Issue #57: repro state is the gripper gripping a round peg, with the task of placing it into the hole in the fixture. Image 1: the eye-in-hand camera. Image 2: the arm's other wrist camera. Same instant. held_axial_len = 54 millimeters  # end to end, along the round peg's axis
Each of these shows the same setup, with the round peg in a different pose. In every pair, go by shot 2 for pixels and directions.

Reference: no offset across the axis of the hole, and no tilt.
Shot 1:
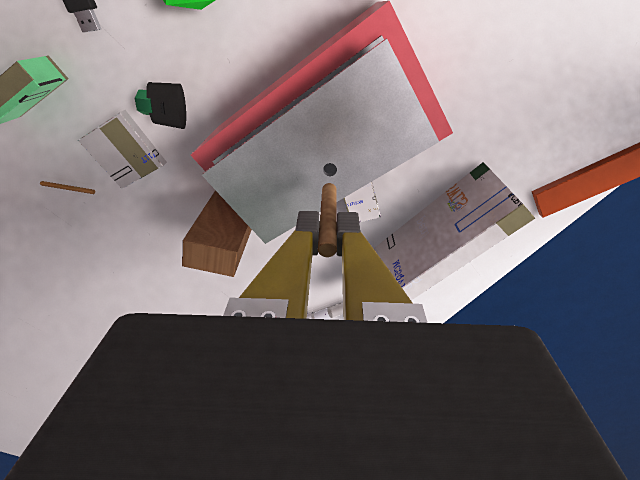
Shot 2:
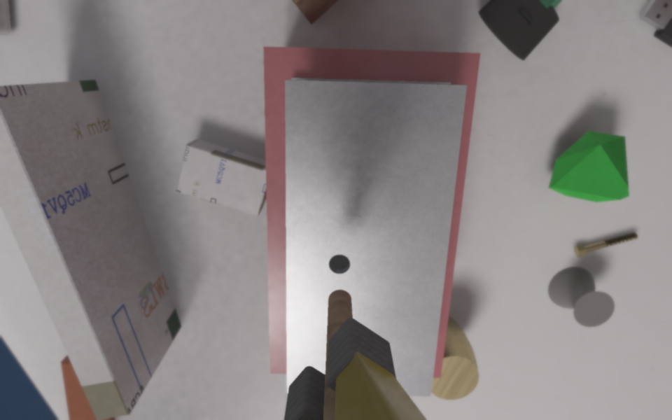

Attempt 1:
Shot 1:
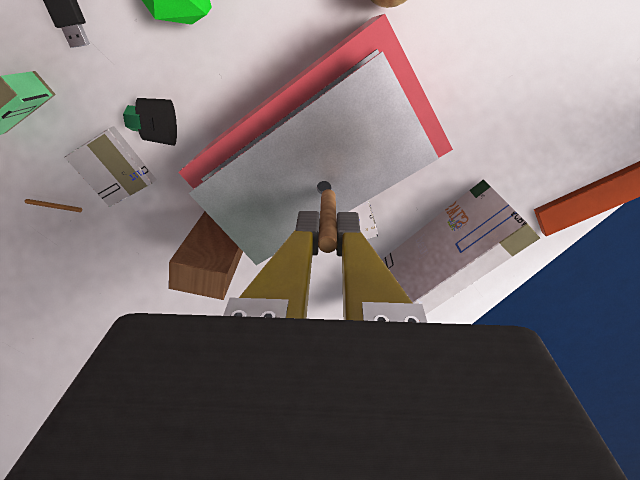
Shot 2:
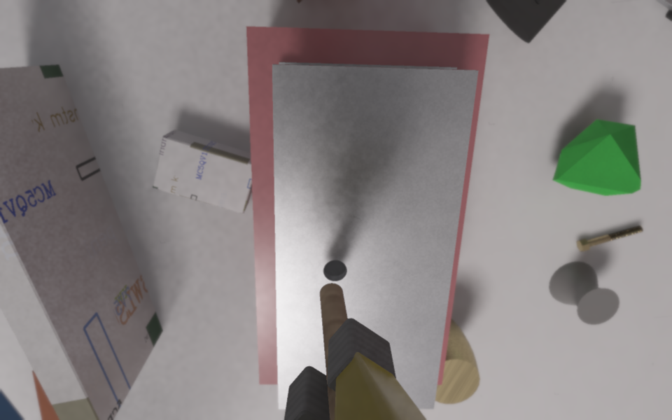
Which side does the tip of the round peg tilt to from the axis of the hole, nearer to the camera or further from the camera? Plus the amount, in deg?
3° nearer
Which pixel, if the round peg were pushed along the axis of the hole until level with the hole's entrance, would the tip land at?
(330, 276)

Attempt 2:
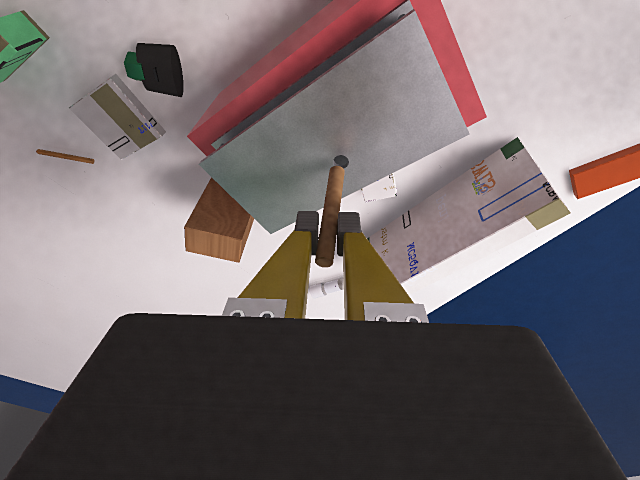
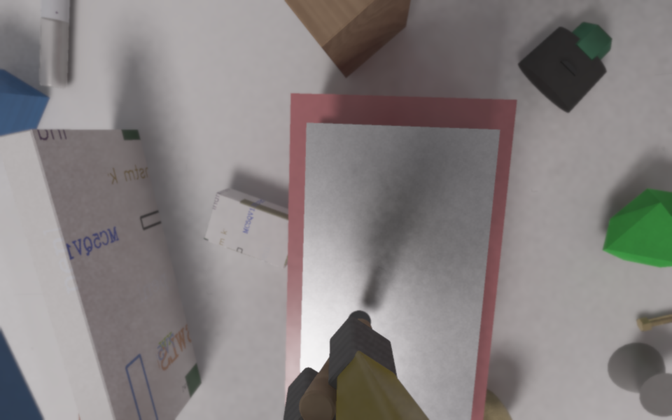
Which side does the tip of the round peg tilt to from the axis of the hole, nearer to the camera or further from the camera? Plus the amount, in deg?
7° further
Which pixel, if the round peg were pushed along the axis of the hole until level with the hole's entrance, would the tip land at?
(362, 318)

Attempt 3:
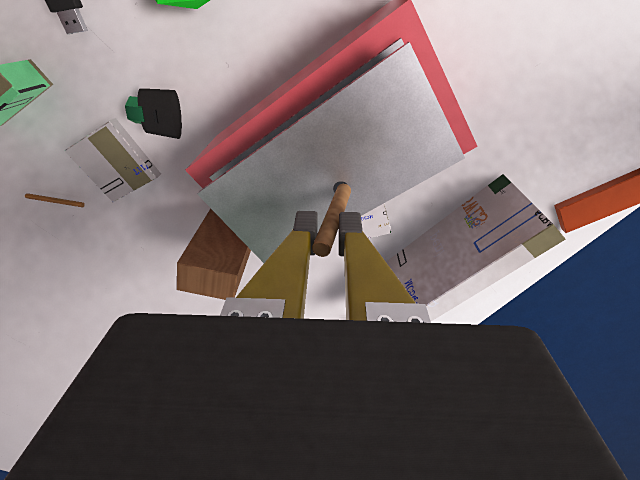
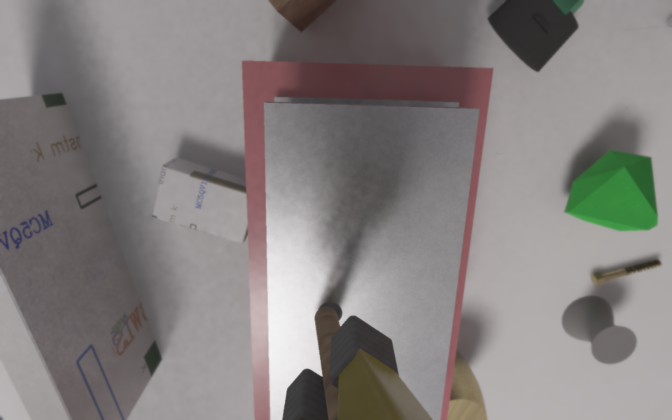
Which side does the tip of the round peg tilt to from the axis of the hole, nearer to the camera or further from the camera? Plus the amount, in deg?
9° further
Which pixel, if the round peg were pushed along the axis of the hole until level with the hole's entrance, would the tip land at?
(325, 316)

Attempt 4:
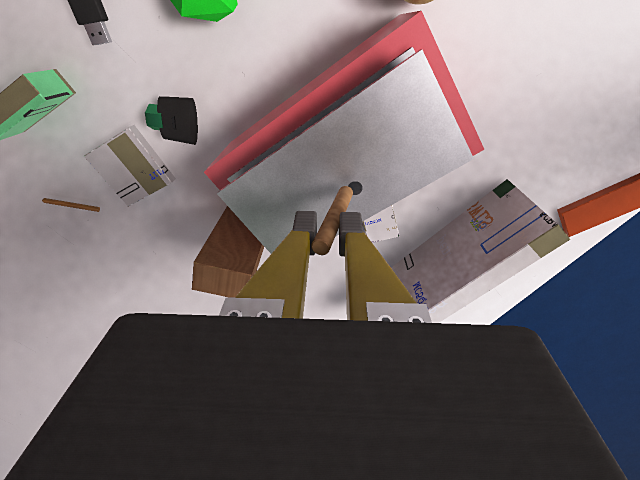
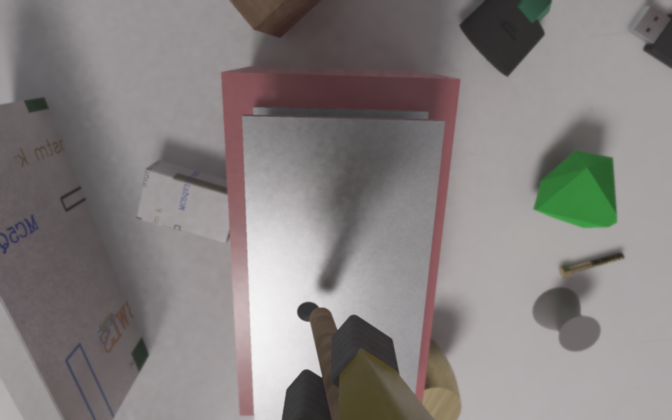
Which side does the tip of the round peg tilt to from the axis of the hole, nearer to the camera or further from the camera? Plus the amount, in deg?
10° further
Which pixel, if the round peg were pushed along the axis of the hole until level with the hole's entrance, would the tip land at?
(320, 303)

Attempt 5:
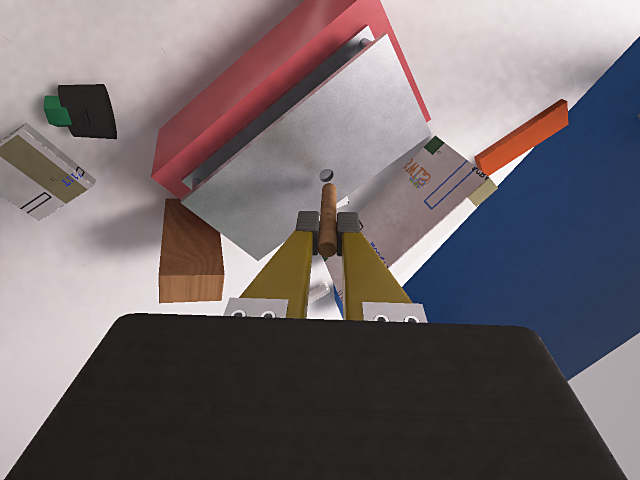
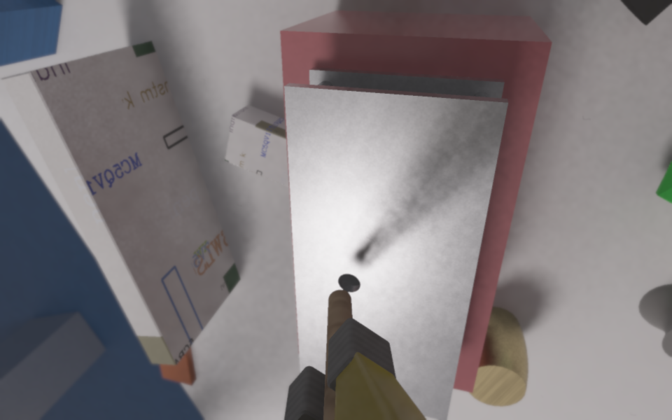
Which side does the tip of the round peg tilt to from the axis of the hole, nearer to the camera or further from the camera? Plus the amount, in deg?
16° further
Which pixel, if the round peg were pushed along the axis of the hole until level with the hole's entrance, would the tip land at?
(348, 277)
